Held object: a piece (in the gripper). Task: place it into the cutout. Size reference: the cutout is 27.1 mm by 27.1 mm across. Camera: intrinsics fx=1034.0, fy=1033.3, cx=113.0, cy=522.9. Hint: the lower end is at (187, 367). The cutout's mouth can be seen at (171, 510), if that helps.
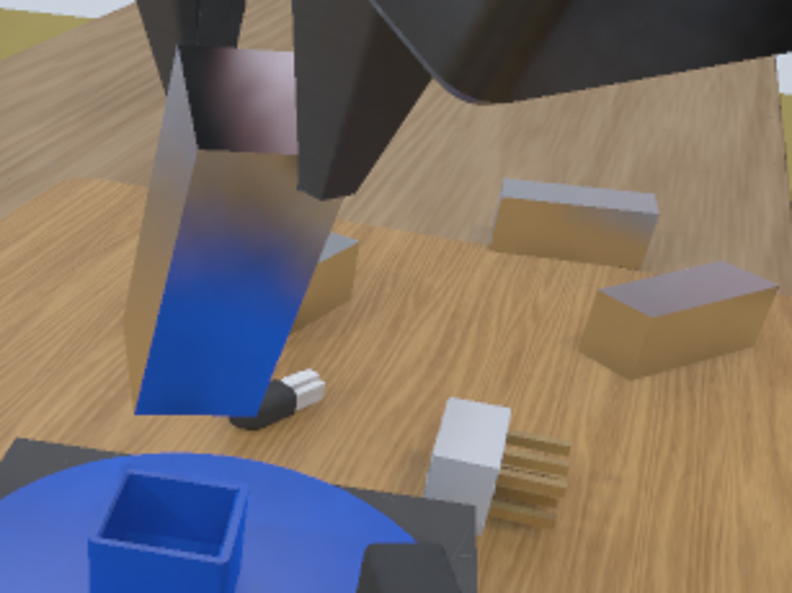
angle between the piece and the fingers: 22°
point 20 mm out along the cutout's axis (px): (174, 438)
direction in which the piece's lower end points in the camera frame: [-0.13, 0.52, 0.84]
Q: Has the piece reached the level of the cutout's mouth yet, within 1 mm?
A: no
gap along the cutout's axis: 34.5 mm
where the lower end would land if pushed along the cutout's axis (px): (181, 494)
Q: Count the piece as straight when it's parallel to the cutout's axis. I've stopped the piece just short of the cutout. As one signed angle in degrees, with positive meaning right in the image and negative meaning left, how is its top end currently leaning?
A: 9°
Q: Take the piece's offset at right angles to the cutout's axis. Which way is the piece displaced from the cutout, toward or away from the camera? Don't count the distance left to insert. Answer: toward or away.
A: away
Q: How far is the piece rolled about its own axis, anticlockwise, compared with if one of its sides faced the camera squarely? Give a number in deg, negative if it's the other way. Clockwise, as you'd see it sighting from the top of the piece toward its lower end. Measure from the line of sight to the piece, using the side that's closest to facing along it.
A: 20
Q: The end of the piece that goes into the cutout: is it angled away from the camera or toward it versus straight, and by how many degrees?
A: Away from the camera, 20°
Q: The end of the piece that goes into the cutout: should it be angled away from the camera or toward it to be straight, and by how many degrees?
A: Toward the camera, 20°
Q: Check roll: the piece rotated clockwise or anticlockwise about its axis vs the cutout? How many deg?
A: 21° anticlockwise
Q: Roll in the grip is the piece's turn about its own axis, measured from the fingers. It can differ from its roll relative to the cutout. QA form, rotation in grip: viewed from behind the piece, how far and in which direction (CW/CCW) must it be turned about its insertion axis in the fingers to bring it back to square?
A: 21° CCW
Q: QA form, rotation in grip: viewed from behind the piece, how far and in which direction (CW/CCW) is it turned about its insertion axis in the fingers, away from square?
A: 21° CW
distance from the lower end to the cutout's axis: 6.9 mm
